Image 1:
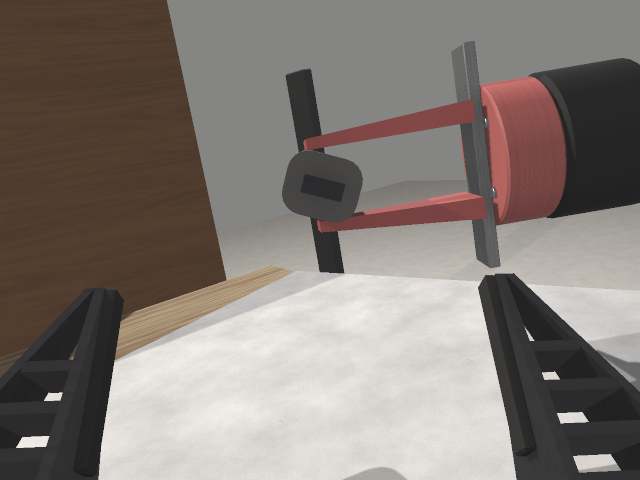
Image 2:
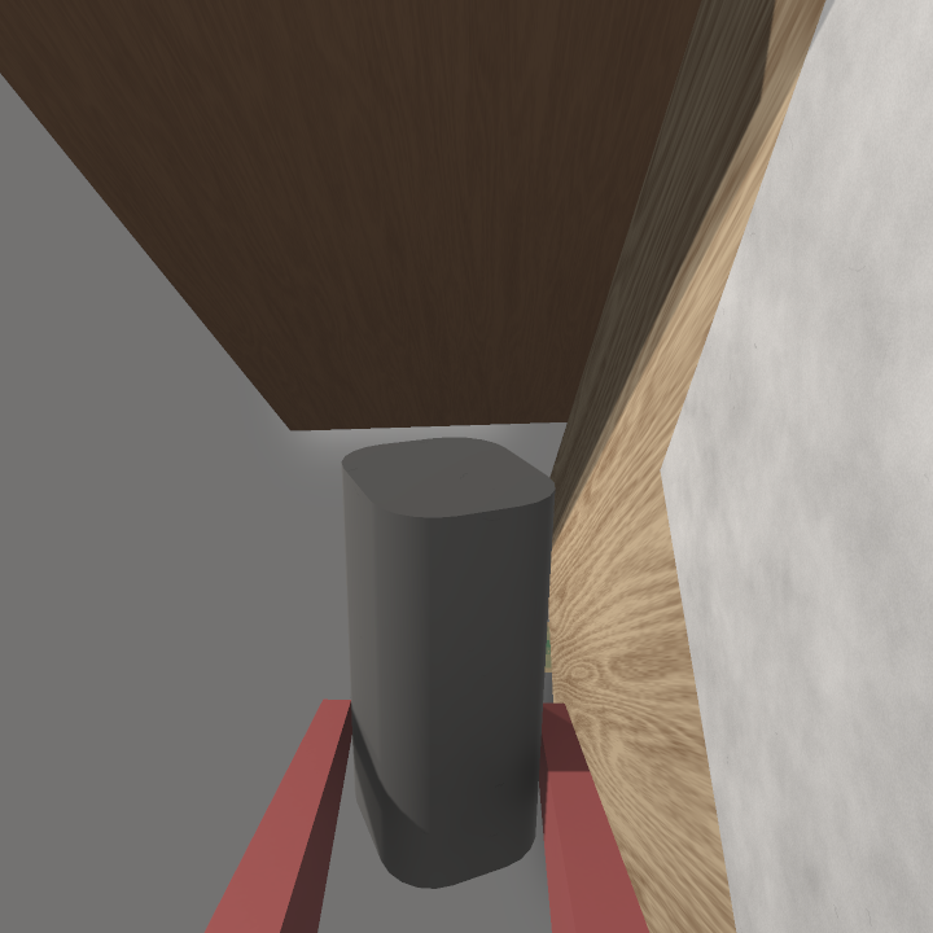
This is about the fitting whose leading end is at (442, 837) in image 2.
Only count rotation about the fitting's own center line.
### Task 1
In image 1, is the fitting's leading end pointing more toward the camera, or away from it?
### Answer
Toward
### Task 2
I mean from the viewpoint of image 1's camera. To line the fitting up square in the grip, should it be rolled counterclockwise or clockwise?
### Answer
Counterclockwise
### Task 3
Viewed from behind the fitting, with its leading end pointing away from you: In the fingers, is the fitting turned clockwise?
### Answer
No
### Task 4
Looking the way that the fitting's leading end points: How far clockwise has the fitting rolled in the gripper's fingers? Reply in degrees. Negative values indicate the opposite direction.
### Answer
-24
